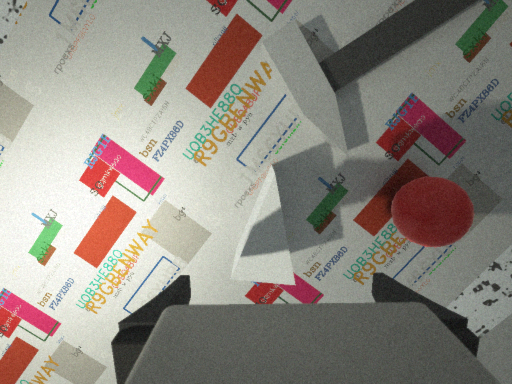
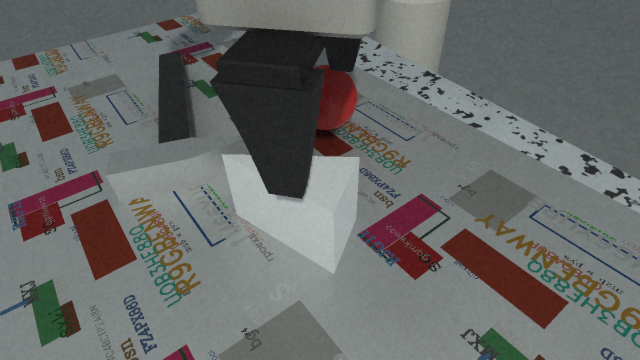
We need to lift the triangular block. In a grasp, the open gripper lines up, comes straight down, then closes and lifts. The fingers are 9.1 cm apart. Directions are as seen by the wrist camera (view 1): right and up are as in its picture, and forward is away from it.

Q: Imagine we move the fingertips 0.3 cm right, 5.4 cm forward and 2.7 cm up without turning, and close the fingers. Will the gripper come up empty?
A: No

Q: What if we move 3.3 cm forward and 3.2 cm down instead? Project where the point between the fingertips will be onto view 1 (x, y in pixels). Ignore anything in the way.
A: [276, 318]
